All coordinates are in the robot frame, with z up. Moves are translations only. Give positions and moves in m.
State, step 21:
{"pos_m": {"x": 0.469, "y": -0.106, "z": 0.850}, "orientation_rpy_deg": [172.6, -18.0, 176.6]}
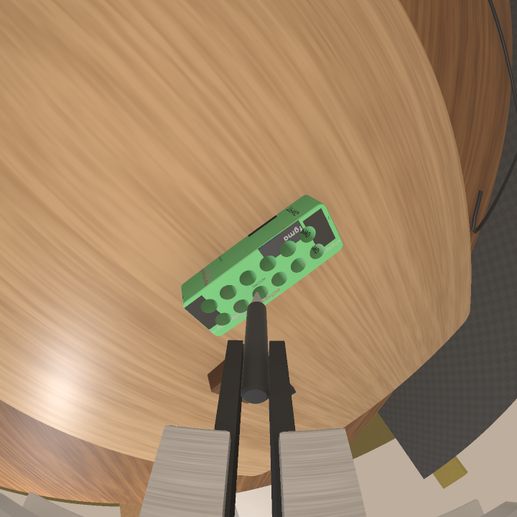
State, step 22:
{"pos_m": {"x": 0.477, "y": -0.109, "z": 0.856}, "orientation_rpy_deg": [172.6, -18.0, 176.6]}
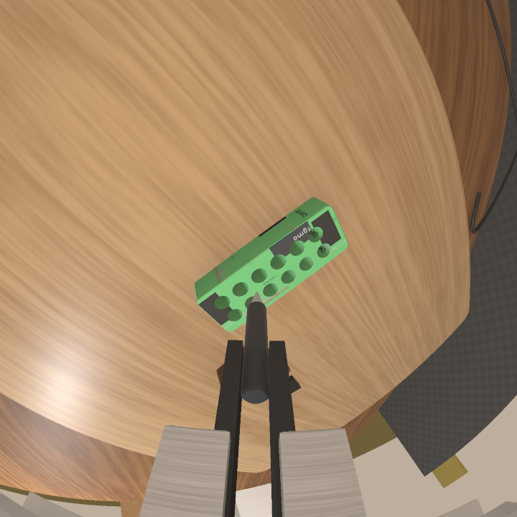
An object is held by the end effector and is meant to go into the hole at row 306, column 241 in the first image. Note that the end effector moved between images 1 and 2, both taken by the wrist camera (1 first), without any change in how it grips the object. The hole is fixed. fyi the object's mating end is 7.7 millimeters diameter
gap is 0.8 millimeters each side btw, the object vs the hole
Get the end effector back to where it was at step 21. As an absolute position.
{"x": 0.469, "y": -0.106, "z": 0.850}
